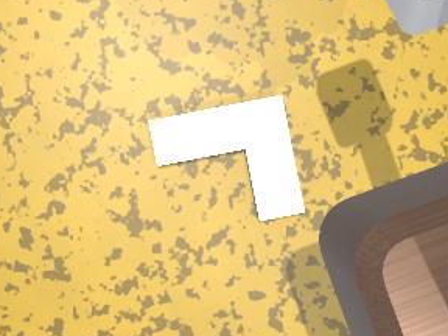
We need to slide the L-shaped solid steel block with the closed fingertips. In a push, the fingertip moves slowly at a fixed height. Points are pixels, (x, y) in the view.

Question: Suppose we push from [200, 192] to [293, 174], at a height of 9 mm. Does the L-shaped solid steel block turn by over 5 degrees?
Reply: Yes
